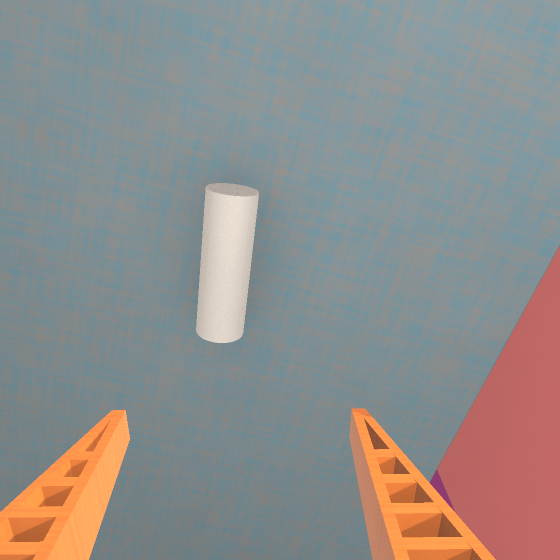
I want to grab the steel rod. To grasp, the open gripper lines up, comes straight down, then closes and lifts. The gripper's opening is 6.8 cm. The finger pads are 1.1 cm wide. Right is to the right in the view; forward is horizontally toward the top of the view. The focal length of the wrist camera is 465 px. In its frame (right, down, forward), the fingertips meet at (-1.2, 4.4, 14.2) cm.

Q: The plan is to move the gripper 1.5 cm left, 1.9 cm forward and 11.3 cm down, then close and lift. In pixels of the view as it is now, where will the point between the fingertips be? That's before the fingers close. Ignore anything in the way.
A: (222, 245)

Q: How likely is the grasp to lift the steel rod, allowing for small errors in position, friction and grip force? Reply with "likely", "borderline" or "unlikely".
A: unlikely

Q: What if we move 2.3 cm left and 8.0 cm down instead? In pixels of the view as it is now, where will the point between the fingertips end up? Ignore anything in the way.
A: (200, 307)

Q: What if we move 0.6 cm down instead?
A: (240, 411)

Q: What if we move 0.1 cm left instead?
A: (236, 423)

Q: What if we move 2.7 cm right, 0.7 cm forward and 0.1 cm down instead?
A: (327, 402)

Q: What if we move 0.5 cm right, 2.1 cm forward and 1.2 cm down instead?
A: (254, 344)

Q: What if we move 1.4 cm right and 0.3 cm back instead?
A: (285, 431)

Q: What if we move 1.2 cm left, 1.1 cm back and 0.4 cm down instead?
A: (204, 441)
